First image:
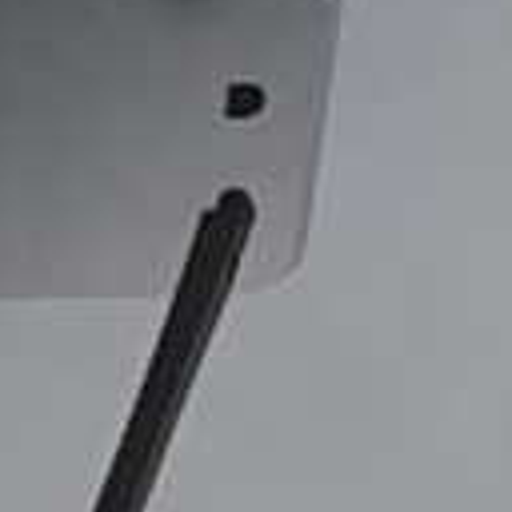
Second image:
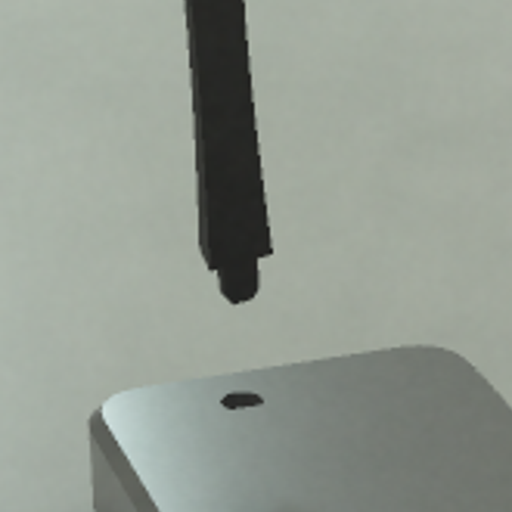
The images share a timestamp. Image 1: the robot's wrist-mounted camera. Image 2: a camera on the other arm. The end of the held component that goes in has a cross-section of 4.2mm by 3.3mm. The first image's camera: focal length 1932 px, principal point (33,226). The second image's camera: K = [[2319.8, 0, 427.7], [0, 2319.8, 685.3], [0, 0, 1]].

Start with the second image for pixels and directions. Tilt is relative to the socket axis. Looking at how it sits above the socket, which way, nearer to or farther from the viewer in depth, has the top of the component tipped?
Toward the viewer
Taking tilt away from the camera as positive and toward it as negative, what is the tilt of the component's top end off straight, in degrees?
-20°
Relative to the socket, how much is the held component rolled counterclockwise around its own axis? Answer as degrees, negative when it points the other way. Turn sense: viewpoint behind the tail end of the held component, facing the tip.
0
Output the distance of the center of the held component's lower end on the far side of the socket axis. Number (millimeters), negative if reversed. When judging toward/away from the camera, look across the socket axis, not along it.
-1.7
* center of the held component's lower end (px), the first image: (236,199)
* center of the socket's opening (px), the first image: (241,101)
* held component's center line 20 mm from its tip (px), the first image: (181,344)
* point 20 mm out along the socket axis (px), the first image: (264,262)
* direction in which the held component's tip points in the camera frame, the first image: [0.29, -0.58, 0.76]
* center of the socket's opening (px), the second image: (242,401)
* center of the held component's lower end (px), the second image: (240,297)
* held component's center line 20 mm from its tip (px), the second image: (227,150)
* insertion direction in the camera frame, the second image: [-0.02, 0.83, 0.56]
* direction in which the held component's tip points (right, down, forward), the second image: [0.00, 0.58, 0.82]
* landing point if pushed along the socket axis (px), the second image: (242,409)
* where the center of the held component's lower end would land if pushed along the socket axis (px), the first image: (223,97)
